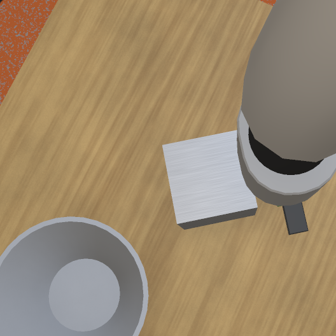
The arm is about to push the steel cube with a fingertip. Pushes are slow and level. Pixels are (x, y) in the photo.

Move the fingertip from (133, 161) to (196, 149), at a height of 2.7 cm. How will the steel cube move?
It slides, and turns clockwise by about 20° (seen from above).
